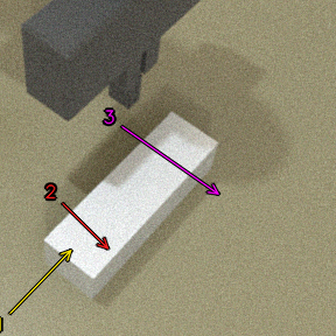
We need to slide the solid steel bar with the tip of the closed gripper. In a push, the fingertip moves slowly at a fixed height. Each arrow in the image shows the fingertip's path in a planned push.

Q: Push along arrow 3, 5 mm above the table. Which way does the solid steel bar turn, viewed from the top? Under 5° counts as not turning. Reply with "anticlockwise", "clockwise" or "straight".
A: clockwise
